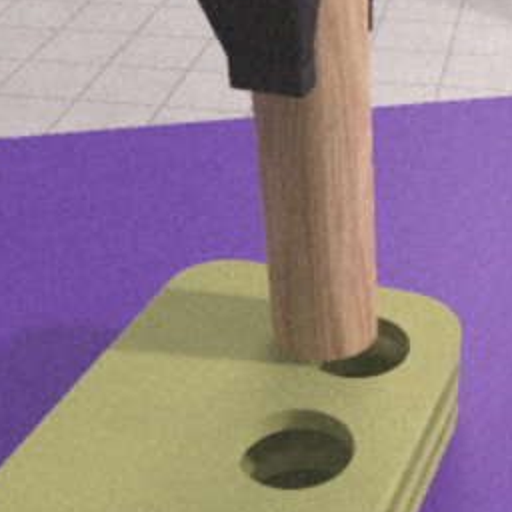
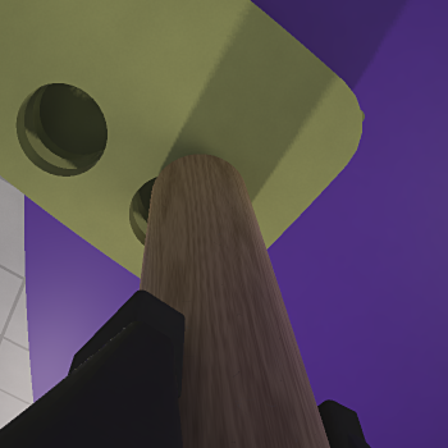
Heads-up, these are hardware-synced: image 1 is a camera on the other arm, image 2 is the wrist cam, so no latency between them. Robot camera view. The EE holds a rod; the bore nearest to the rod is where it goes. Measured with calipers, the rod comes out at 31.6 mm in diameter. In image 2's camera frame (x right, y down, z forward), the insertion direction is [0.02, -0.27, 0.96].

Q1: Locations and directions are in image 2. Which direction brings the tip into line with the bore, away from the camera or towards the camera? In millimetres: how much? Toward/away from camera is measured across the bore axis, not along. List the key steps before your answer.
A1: Image 2: tip at (199, 199), bore at (175, 217)
Image 1: tip at (325, 331), bore at (357, 345)
Let g be the gap along the axis, d the offset away from image 2's camera, and s the offset to the right in image 2
s ≈ 7.0 mm
In image 2 it looks -7.3 mm out along the axis: 0.45 g + 0.89 d - 0.04 s = -7.3
In image 1 it looks 4.2 mm out along the axis: 0.8 g + 0.11 d + 0.59 s = 4.2
Solving: g = 1.3 mm, d = -8.5 mm
=> Away, 8.5 mm

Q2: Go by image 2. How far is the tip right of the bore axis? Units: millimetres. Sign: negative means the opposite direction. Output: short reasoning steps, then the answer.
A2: Tip at (199, 199), bore at (175, 217)
Gap along the axis ≈ 1.3 mm
Pushed straight in, it lands at (199, 197)
Its miss has a component of 21.1 px right
Scale that way ≈ 3.01 px/mm
Offset = 21.1 / 3.01 = 7.0 mm
=> +7.0

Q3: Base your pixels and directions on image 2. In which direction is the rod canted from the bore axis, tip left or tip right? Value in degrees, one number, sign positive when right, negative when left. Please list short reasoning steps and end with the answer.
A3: Tip at (199, 199)
50 mm back along its center line: (207, 287)
If it were straight, that would be at (192, 286)
The difference has a component of 15.3 px right
At about 4.3 px/mm, that's 15.3 / 4.3 = 3.6 mm
Its tail end leans asin(3.6 / 50) = 4° that way, so its tip points left
=> -4
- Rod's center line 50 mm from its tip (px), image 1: (316, 180)
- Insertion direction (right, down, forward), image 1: [0.00, 0.80, 0.60]
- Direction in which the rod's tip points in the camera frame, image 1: [0.02, 0.84, 0.55]
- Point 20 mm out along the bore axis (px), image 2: (170, 247)
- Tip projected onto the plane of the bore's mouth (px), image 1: (325, 335)

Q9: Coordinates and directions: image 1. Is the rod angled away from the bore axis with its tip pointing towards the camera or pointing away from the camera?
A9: Towards

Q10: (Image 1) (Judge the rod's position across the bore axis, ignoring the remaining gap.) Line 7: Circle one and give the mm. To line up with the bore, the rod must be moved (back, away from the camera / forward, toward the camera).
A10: Forward, toward the camera, 5.5 mm
